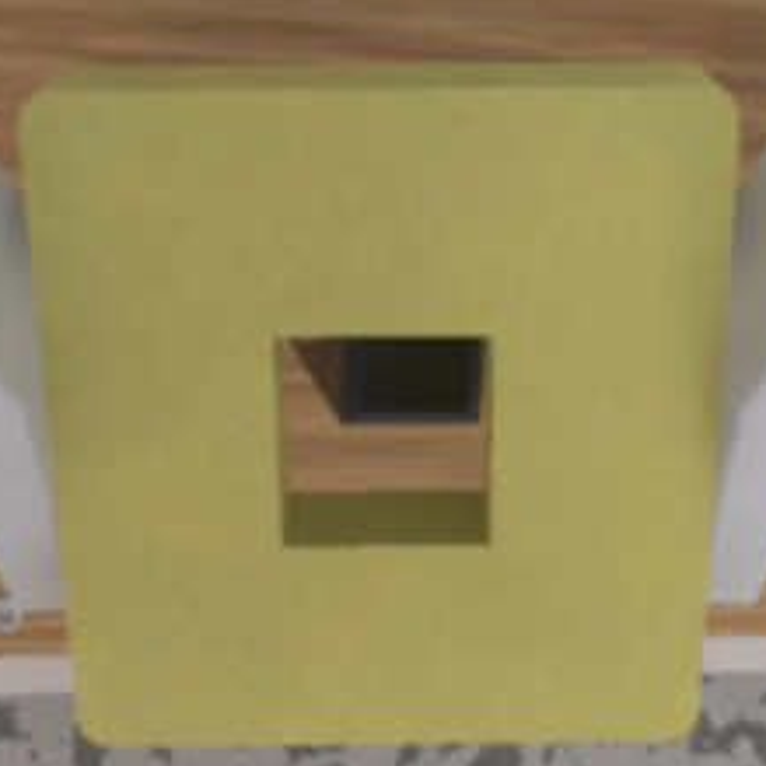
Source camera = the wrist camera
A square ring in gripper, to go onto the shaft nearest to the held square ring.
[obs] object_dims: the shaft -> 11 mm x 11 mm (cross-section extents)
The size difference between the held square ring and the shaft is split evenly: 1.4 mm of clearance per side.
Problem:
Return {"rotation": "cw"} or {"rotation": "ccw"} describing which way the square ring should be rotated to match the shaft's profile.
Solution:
{"rotation": "cw"}
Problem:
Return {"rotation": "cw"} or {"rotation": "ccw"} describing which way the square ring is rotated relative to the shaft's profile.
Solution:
{"rotation": "ccw"}
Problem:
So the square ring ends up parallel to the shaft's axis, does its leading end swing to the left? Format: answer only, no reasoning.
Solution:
Yes
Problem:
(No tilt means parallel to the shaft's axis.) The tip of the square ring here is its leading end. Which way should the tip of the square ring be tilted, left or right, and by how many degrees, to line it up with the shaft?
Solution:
Left, 12 degrees
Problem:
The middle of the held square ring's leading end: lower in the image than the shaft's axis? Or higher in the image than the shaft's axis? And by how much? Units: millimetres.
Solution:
Higher, 1 mm
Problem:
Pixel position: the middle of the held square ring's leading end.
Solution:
[384, 394]
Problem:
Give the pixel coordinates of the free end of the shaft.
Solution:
[418, 357]
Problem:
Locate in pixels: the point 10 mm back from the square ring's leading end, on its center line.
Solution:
[384, 437]
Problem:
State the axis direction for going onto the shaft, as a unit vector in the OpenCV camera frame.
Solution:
[-0.22, -0.47, 0.85]
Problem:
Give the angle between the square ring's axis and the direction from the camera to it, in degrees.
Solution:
16°
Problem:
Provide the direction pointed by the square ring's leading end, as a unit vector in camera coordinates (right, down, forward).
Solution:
[-0.02, -0.48, 0.88]
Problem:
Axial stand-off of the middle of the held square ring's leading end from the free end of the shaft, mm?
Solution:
11 mm
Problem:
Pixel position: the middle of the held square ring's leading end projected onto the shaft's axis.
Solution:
[452, 398]
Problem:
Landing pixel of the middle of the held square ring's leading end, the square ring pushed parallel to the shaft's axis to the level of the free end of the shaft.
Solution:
[355, 353]
